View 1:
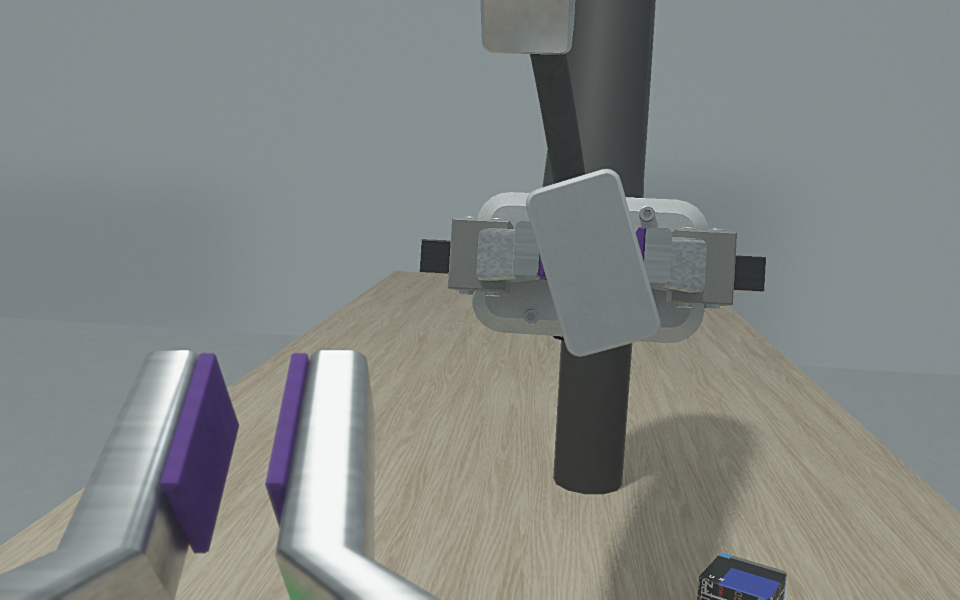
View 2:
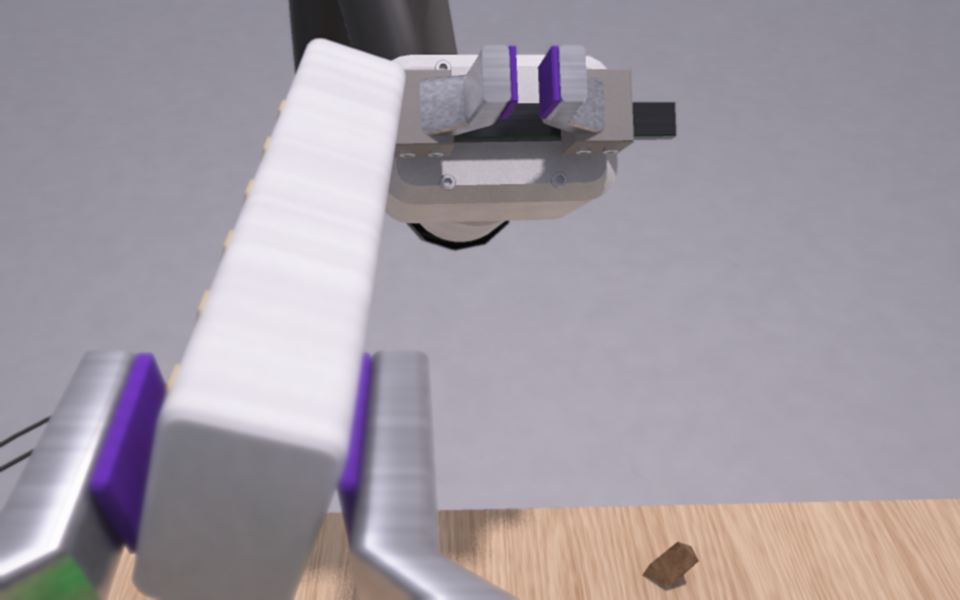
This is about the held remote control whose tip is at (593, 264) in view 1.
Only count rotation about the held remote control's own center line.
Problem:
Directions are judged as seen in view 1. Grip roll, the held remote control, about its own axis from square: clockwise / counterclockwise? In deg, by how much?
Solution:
19 degrees counterclockwise
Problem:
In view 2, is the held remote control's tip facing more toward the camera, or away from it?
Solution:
Away
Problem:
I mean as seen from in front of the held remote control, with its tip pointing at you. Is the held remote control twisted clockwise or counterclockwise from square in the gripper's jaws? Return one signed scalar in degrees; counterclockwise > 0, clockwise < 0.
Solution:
19
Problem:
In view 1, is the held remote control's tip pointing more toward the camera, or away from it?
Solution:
Toward
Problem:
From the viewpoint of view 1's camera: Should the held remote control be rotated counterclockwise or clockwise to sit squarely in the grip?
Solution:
Clockwise
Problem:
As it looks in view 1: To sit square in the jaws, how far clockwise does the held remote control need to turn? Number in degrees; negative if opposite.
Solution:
19
